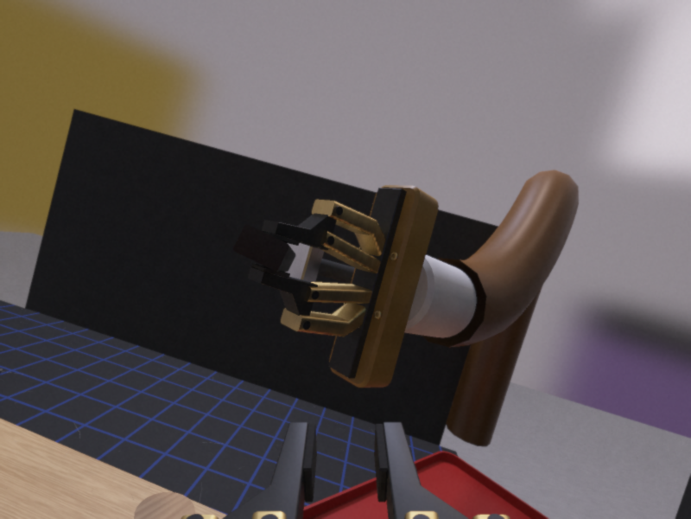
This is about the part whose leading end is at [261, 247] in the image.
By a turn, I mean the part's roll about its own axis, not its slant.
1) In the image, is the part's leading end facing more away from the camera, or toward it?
Toward
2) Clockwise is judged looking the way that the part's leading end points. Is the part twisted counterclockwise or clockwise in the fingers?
Counterclockwise
